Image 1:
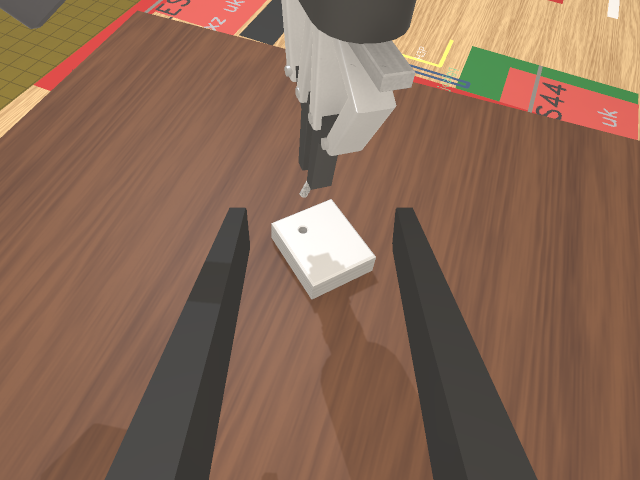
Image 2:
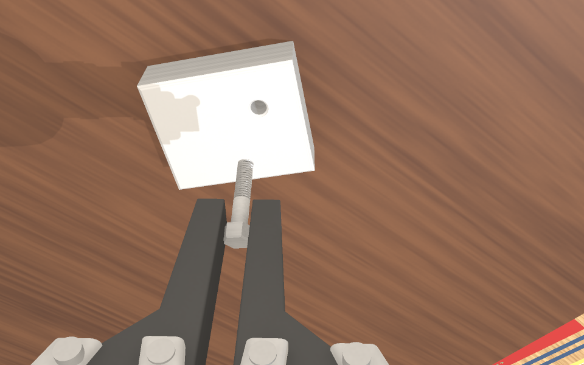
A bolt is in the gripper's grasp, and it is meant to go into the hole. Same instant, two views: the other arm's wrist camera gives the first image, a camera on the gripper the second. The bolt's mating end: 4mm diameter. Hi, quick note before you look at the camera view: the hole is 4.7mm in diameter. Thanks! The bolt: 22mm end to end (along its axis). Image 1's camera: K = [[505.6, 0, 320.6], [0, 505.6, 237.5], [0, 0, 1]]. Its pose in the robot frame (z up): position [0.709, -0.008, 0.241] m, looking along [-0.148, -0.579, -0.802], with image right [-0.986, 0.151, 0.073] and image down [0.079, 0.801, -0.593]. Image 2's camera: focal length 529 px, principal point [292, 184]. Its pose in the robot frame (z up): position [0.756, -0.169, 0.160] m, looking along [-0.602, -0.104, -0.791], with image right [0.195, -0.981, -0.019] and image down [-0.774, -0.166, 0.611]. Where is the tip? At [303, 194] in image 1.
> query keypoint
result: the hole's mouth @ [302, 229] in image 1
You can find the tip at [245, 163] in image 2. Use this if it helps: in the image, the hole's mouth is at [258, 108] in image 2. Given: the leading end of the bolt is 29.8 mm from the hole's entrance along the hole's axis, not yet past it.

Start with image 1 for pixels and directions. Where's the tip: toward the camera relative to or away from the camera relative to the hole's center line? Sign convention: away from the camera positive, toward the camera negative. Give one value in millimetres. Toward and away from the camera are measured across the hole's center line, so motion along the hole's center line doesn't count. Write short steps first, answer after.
Image 1: tip at [303, 194], hole at [302, 229]
Image 2: tip at [245, 163], hole at [258, 108]
Let g be the gap along the axis, d the offset away from image 1's camera, and s the offset to the right in image 1
s ≈ -1.1 mm
In image 1 it looks 17.0 mm out along the axis: 0.61 g + 0.79 d = 17.0
In image 2 it looks -1.2 mm across the axis (right is positive): 0.98 d - 0.22 s = -1.2
Solving: g = 29.8 mm, d = -1.5 mm
Final answer: -1.5

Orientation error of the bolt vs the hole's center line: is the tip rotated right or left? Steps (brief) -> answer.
Tip at [303, 194]
10 mm back along its center line: [311, 180]
If it were straight, that would be at [304, 181]
The difference has a component of 6.9 px right
At about 2.1 px/mm, that's 6.9 / 2.1 = 3.3 mm
Its tail end leans asin(3.3 / 10) = 19° that way, so its tip points left
Final answer: Left
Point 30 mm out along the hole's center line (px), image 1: [305, 192]
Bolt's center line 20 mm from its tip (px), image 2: [237, 236]
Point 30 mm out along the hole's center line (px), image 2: [249, 169]
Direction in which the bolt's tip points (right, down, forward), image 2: [0.04, -0.85, 0.53]
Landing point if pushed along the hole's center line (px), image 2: [255, 103]
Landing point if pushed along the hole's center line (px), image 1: [300, 231]

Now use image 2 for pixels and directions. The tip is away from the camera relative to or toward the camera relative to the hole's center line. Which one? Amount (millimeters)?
Toward, 1.4 mm

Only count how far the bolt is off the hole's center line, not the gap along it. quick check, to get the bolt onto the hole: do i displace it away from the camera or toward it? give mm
away from the camera, 1.4 mm
